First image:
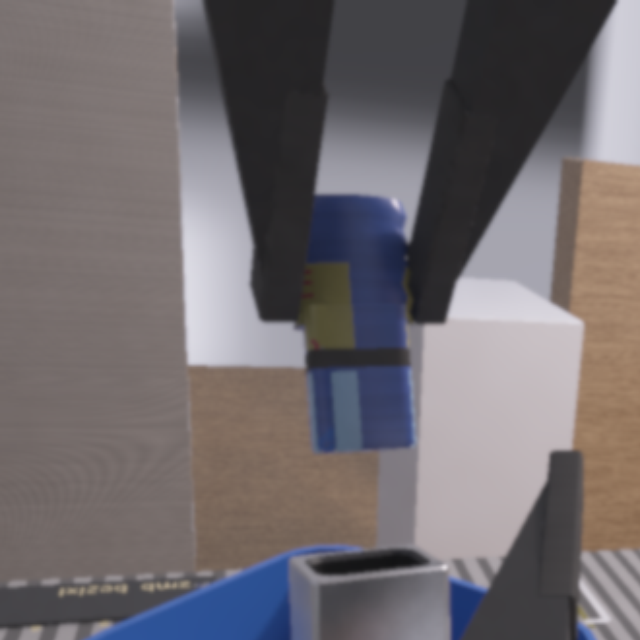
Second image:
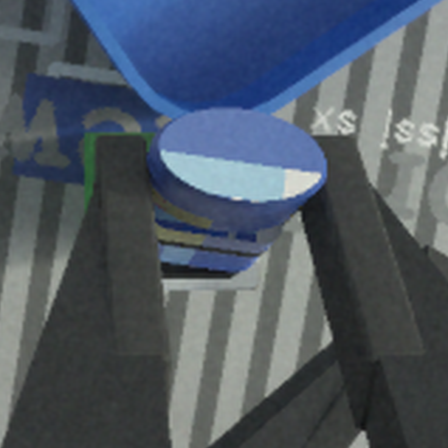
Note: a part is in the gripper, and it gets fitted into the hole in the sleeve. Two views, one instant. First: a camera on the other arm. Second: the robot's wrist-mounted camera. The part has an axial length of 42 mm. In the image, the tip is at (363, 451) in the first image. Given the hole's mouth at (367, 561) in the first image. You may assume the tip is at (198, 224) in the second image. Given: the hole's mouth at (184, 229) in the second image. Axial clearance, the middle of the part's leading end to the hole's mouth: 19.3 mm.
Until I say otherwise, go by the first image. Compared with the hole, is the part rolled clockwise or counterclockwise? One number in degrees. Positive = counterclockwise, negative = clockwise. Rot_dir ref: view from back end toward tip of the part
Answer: -9
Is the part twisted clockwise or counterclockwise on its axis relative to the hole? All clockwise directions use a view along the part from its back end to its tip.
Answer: Clockwise
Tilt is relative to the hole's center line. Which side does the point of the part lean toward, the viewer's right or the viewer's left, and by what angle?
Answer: The viewer's right, 2°
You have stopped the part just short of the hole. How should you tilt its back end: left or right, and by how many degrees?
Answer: Right, 2°
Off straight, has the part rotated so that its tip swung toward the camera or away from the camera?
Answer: Toward the camera
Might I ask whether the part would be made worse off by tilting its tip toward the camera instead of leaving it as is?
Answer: Yes
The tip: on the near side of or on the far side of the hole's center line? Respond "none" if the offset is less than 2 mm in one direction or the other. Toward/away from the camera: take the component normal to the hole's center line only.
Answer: none
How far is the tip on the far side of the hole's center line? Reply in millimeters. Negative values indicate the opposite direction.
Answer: 0.1
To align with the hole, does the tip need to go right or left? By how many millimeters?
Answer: 0.1 mm right
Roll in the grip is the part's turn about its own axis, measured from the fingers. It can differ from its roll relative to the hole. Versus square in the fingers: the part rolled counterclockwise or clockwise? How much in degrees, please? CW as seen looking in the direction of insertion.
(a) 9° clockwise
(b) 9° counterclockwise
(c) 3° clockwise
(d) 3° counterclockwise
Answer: a
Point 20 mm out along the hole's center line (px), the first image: (364, 447)
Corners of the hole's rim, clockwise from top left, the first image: (305, 558), (405, 547), (430, 564), (324, 576)
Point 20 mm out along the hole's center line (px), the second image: (199, 225)
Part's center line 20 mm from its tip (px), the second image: (216, 195)
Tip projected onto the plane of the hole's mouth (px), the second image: (183, 228)
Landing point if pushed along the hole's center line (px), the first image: (367, 561)
